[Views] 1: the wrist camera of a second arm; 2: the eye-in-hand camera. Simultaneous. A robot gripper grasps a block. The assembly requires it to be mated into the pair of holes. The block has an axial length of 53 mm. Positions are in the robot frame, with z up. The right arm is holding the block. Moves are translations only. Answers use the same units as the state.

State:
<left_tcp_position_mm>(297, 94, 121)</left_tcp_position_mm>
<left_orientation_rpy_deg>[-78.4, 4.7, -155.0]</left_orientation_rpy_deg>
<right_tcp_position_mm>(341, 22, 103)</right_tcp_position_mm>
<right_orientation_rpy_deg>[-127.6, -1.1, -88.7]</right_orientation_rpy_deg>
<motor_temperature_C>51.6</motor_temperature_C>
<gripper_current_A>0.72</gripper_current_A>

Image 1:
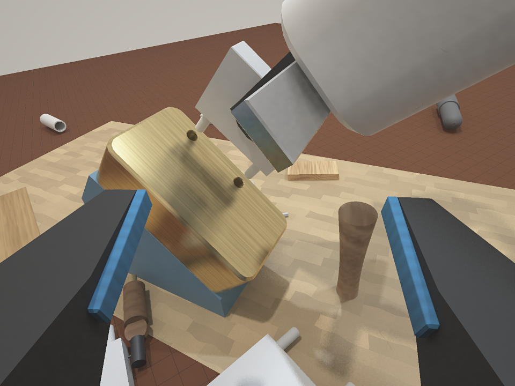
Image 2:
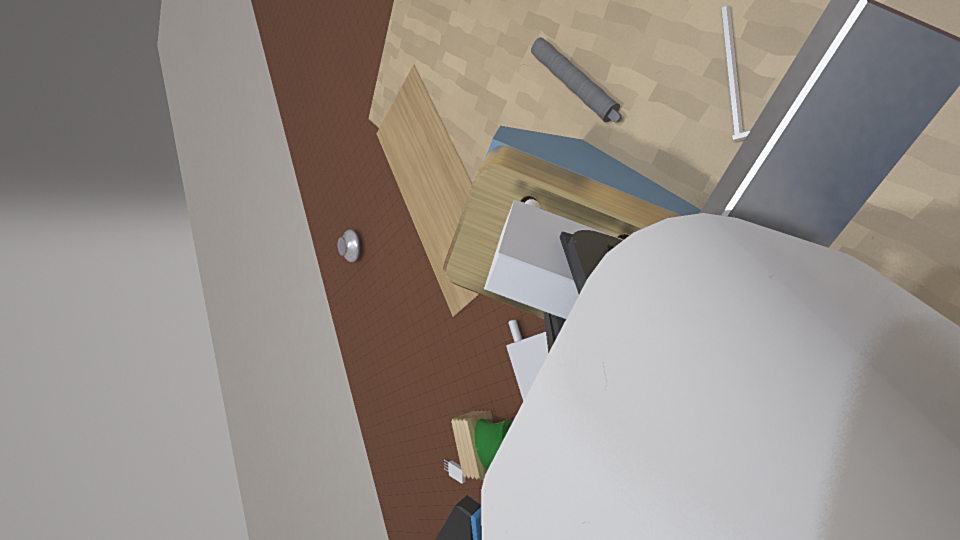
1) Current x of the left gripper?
297
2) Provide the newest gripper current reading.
0.72 A
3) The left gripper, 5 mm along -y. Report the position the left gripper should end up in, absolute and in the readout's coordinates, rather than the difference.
(297, 89, 121)
